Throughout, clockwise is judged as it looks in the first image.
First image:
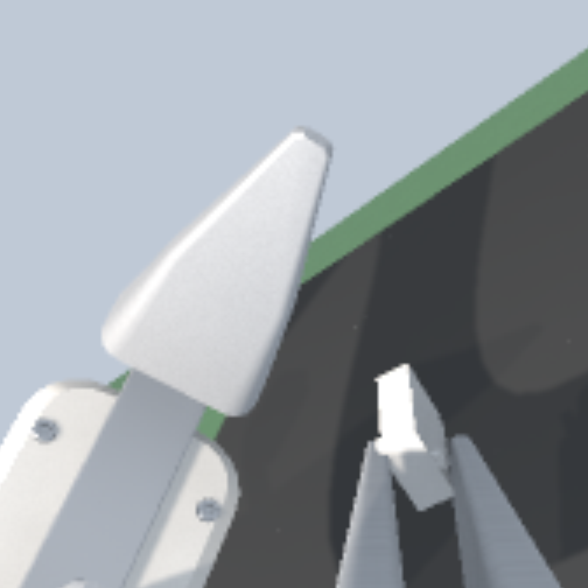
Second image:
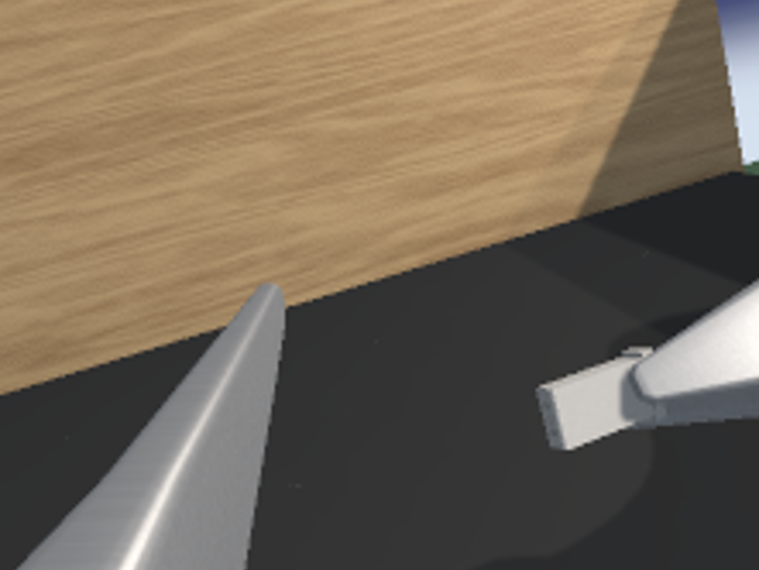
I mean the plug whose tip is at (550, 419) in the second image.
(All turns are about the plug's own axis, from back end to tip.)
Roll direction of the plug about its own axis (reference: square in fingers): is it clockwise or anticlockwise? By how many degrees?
28° anticlockwise
